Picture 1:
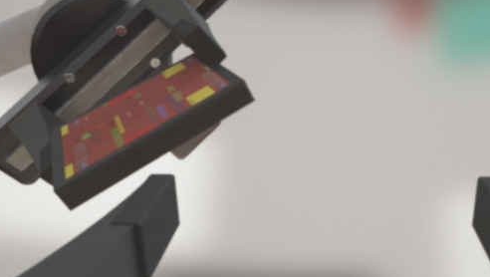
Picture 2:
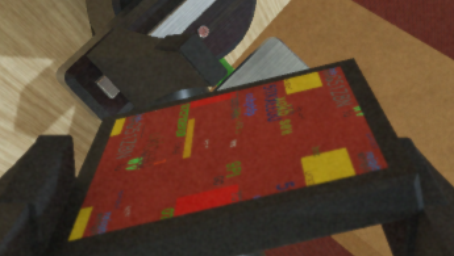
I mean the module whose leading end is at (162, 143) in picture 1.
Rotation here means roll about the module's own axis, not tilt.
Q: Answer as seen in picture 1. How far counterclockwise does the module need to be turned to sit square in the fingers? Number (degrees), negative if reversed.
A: 15.1

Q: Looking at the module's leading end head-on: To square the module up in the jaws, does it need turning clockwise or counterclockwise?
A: counterclockwise

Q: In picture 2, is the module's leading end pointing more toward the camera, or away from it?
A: away

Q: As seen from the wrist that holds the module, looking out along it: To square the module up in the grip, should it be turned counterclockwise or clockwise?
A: clockwise

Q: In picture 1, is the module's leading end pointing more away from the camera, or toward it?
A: toward
